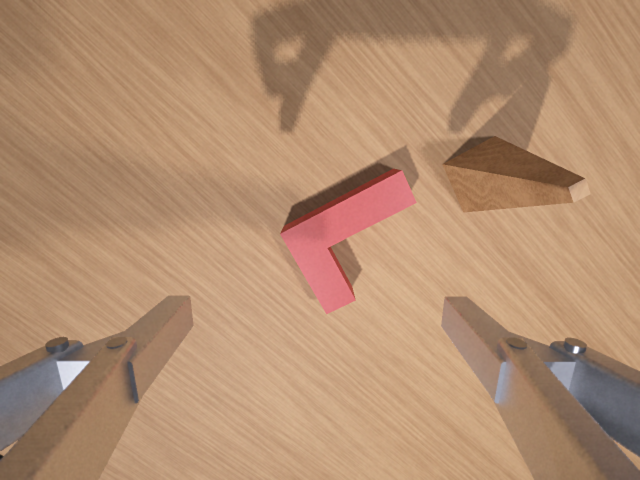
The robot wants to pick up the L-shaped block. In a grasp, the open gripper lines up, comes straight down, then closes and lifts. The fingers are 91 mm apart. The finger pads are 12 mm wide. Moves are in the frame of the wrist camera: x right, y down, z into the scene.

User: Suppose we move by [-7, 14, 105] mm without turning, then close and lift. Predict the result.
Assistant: It's held firmly, and lifts cleanly.

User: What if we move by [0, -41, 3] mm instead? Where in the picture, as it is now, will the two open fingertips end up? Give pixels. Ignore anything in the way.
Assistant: [195, 198] and [439, 199]

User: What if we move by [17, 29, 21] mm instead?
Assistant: [251, 368] and [463, 368]
